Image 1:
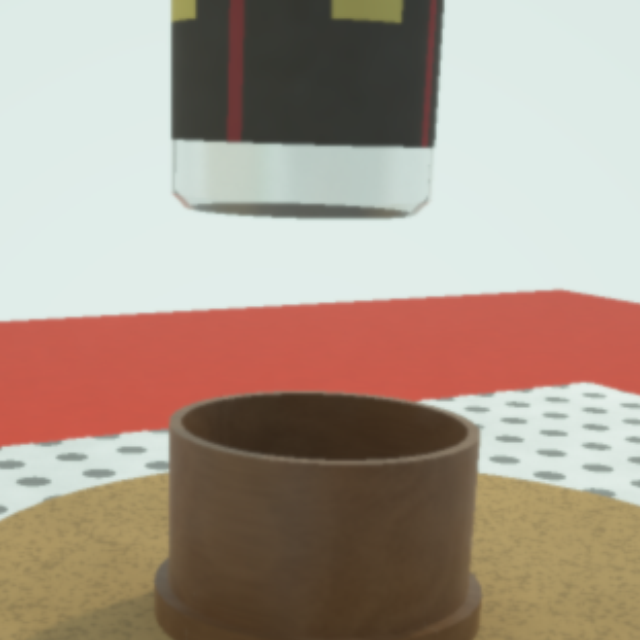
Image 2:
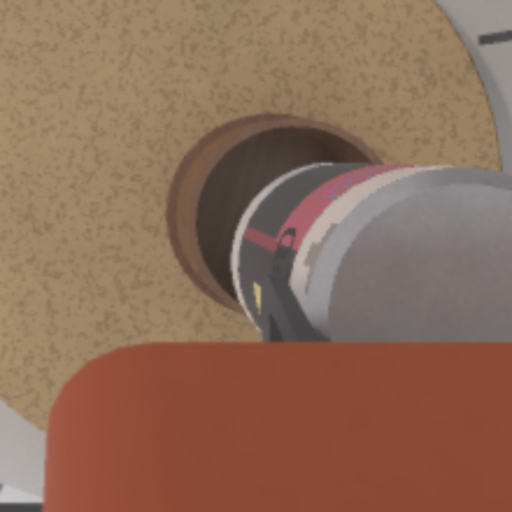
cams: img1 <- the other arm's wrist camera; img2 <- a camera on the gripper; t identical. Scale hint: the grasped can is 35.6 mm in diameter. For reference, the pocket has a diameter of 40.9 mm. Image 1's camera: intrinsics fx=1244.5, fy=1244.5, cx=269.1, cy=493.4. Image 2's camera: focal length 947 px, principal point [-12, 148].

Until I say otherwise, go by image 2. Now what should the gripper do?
Shift the grasped can 5 mm toward the top of the picture. Then guide it straight in.
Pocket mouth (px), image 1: [324, 423]
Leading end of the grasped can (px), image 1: [300, 210]
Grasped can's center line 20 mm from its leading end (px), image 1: [305, 55]
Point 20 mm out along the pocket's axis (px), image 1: [330, 282]
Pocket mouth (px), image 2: [294, 223]
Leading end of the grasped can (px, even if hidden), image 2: [330, 261]
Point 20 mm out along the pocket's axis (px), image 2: [318, 231]
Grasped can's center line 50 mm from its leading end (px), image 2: [436, 306]
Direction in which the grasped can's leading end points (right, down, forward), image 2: [0.09, 0.00, 1.00]
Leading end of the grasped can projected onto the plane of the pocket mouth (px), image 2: [293, 245]
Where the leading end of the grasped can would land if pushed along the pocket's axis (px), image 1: [292, 420]

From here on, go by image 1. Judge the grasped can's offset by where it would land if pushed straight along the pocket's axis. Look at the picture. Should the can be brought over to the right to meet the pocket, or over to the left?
right

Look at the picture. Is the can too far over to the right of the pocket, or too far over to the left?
left
